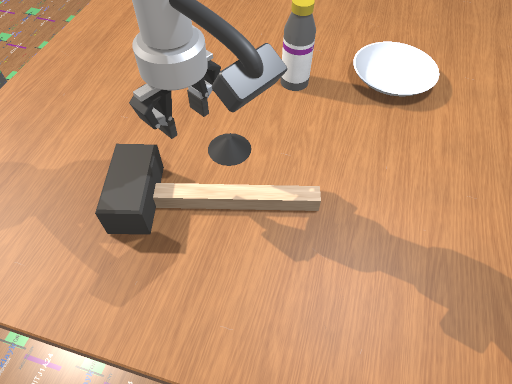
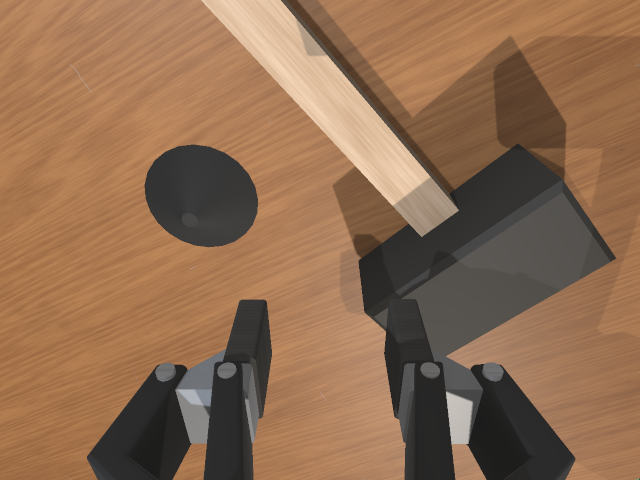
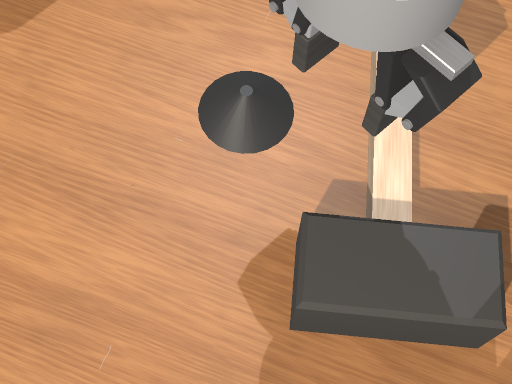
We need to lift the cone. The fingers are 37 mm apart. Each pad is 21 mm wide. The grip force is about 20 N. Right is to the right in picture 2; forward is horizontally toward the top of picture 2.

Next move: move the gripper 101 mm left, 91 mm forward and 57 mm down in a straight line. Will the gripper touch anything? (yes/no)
no
